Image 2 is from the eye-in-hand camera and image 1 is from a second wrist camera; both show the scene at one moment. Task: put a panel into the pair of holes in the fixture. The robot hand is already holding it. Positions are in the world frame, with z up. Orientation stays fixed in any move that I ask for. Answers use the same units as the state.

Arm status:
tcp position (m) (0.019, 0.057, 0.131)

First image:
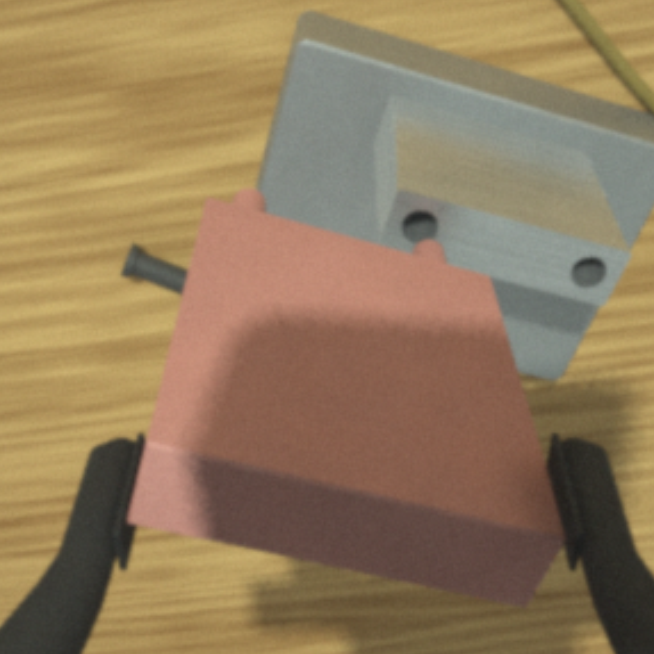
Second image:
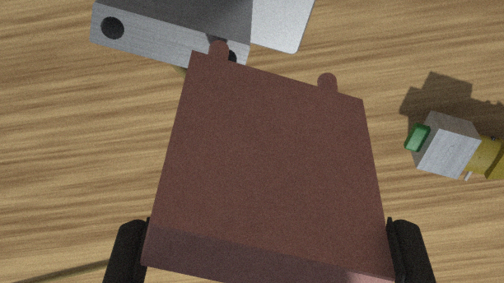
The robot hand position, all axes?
(0.019, 0.057, 0.131)
